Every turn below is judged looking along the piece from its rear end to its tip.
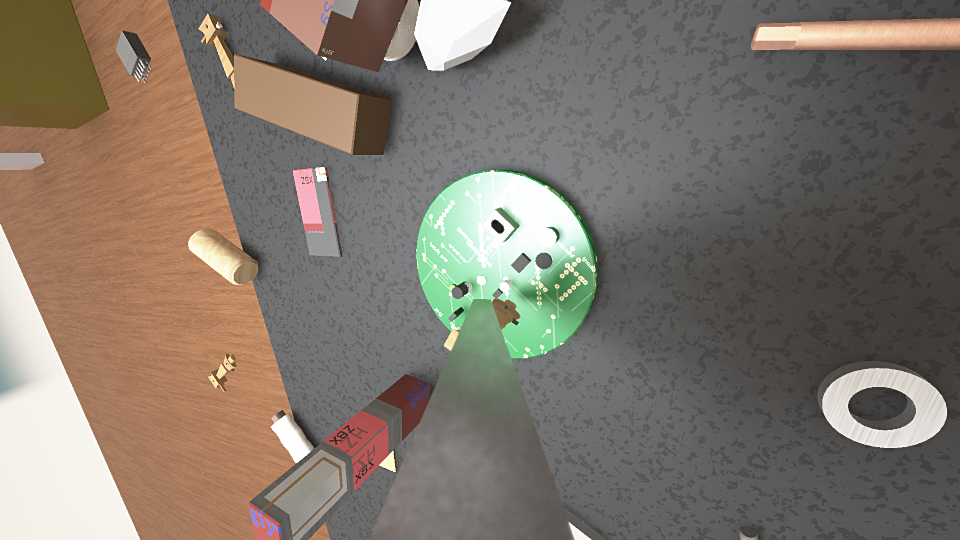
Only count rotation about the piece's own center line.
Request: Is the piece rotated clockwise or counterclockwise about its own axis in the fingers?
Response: clockwise
